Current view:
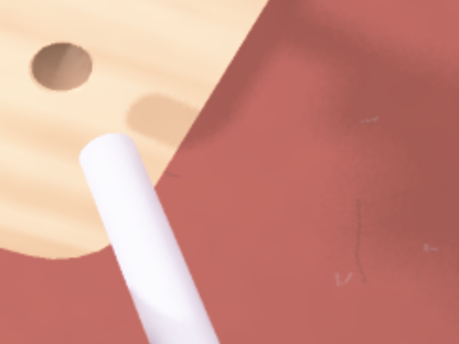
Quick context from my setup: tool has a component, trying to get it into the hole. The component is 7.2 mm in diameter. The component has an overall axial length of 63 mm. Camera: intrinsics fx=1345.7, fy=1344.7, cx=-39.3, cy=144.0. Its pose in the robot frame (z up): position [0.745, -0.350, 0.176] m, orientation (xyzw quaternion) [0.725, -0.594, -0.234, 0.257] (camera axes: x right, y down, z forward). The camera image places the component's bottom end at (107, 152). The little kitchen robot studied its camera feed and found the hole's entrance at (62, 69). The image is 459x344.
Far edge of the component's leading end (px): (106, 170)
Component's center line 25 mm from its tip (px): (173, 317)
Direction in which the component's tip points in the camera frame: [-0.23, -0.75, 0.62]
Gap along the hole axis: 11 mm
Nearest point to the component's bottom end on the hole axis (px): (64, 124)
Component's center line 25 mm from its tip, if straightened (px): (118, 299)
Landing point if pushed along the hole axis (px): (103, 96)

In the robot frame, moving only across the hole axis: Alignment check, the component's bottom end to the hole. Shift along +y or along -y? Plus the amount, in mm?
+y, 6 mm

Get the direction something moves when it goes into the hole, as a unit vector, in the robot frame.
[0.00, 0.00, -1.00]

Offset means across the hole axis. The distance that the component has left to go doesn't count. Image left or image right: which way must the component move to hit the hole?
Image left

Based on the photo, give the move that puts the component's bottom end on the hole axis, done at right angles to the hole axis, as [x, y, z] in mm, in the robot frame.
[3.3, 6.4, 0.0]

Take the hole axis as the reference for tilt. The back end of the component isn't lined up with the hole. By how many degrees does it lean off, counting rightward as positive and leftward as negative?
+14°

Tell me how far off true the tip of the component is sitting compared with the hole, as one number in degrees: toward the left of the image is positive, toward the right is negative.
14°

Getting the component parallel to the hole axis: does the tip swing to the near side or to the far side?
Far side

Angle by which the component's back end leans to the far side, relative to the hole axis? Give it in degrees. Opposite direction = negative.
11

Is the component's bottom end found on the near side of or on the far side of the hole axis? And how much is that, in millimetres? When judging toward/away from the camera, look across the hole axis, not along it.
Far side, 5 mm

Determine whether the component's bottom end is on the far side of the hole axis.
Yes
